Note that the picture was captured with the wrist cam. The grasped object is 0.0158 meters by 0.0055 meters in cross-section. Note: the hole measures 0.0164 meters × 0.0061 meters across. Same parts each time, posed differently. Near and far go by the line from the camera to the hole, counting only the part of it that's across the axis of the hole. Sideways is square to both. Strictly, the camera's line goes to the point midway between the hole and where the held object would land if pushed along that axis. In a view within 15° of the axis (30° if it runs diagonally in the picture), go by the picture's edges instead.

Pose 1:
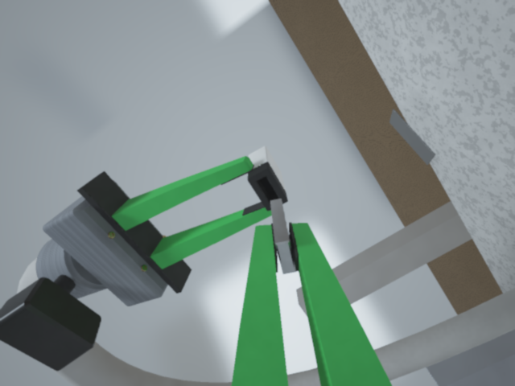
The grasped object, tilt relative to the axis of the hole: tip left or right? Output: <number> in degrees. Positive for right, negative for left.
0

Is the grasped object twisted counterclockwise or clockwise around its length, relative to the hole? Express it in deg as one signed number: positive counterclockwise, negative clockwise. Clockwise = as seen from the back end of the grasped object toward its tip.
-16

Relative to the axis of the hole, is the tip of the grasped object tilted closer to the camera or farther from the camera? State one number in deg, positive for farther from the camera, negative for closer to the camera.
0

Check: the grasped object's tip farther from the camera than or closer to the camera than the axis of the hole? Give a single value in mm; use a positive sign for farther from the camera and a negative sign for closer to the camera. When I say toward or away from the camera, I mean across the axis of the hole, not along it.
1.0

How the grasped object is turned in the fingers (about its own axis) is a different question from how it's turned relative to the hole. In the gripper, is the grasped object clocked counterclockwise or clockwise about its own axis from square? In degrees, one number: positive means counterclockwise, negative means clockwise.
10

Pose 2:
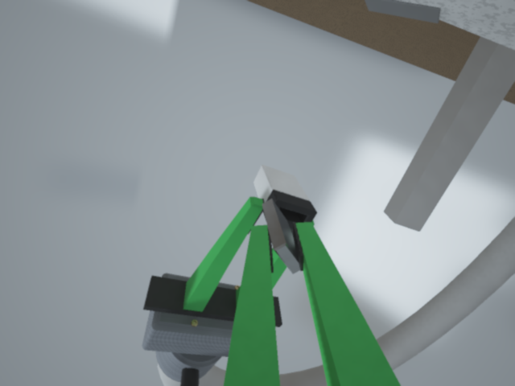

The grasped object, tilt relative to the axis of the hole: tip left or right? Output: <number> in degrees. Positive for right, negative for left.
2

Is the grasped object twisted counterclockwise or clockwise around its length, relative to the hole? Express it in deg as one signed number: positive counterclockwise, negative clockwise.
-35

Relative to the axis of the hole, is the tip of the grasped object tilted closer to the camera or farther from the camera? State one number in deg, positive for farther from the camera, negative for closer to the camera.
3

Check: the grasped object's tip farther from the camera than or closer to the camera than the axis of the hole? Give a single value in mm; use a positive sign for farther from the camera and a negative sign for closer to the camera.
-8.9

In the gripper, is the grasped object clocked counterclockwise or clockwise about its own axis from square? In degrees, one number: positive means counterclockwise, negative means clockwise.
28
